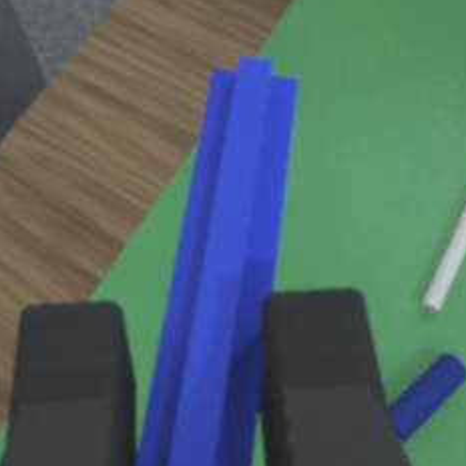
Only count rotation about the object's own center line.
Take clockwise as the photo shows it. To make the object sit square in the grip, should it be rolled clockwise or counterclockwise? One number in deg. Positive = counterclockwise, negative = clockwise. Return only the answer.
-1
